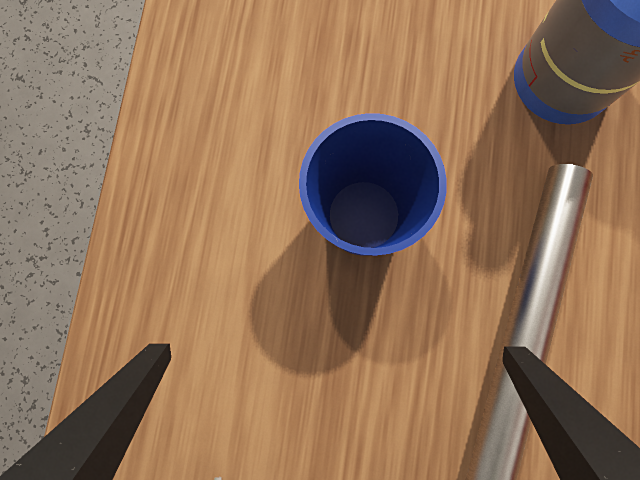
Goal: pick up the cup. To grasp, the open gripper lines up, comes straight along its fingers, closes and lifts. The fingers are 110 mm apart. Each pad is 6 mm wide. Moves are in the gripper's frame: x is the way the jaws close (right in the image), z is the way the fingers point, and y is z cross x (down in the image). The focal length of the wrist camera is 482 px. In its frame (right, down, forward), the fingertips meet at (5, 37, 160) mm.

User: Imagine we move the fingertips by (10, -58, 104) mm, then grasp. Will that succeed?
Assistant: No

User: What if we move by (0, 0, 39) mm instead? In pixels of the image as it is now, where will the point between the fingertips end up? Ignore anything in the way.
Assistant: (335, 298)

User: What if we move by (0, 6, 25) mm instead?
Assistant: (335, 329)

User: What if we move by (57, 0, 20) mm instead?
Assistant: (490, 323)

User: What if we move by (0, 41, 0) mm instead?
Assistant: (334, 449)

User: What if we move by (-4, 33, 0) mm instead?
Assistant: (323, 430)

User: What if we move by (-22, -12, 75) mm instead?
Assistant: (287, 240)

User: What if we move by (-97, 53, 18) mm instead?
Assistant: (99, 436)
